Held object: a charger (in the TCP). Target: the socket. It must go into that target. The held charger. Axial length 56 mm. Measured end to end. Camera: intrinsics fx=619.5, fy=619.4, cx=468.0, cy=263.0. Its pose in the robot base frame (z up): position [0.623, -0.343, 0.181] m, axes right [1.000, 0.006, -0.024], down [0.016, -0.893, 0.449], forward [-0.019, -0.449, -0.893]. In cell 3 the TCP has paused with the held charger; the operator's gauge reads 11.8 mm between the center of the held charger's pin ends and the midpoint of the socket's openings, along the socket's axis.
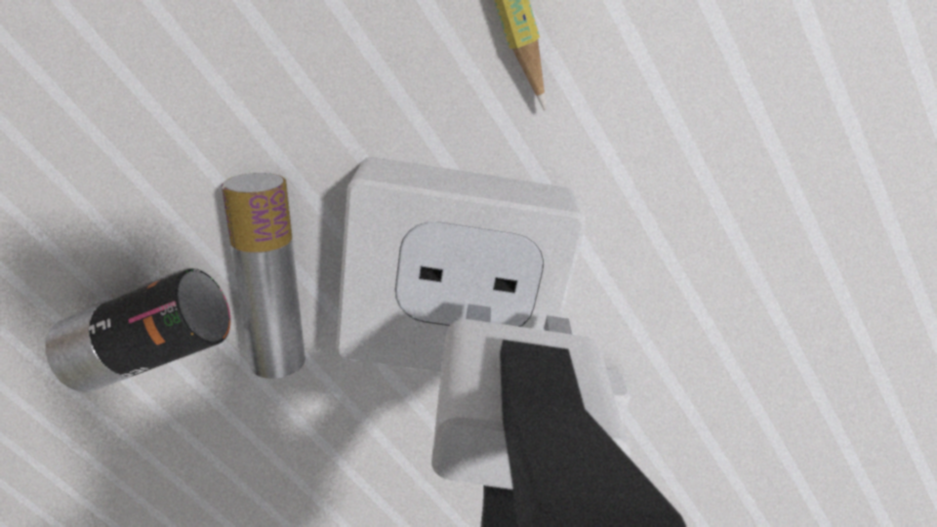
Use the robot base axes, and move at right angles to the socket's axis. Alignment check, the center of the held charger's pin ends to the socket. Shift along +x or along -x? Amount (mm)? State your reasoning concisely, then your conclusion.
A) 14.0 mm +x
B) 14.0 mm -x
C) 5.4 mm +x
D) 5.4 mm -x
Move right ≈ -13.8 mm, along [1.00, 0.04, 0.00]
Move farther from the camera ≈ -5.5 mm, along [0.04, -1.00, 0.00]
x: -13.8 × 1.0 + -5.5 × 0.04 = -14.0 mm
=> B
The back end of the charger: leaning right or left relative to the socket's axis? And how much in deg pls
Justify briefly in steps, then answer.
Tip at (517, 316)
10 mm back along its center line: (519, 336)
If it were straight, that would be at (519, 336)
The difference has a component of 0.0 px right
At about 3.8 px/mm, that's 0.0 / 3.8 = 0.0 mm
Its back end leans asin(0.0 / 10) = 0° that way
=> 0 degrees
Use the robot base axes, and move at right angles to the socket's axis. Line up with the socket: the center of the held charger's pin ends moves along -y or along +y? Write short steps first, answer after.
Move right ≈ -13.8 mm, along [1.00, 0.04, 0.00]
Move farther from the camera ≈ -5.5 mm, along [0.04, -1.00, 0.00]
y: -13.8 × 0.04 + -5.5 × -1.0 = 4.9 mm
=> +y
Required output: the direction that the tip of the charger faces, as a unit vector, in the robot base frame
[0.00, 0.00, -1.00]
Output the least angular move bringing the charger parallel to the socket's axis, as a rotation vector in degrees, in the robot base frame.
[0, 0, 0]
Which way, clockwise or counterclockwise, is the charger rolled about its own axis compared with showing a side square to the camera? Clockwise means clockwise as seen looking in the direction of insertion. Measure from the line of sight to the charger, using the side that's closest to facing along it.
Clockwise
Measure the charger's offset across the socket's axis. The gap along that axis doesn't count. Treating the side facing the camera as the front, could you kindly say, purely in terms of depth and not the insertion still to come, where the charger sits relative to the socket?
Behind it
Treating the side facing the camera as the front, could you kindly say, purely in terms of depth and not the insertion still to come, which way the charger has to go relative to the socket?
Toward the front
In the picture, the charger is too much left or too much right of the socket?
Too much right
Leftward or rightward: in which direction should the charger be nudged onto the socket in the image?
Leftward
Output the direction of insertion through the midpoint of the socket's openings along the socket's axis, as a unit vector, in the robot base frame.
[0.00, 0.00, -1.00]
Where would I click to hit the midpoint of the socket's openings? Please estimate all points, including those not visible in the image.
(468, 279)
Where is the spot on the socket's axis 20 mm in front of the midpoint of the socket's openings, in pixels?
(466, 315)
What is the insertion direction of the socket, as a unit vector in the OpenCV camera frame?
[0.02, -0.45, 0.89]
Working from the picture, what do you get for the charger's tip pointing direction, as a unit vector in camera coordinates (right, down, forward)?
[0.02, -0.45, 0.89]
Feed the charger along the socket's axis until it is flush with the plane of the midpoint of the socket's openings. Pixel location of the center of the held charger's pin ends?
(515, 295)
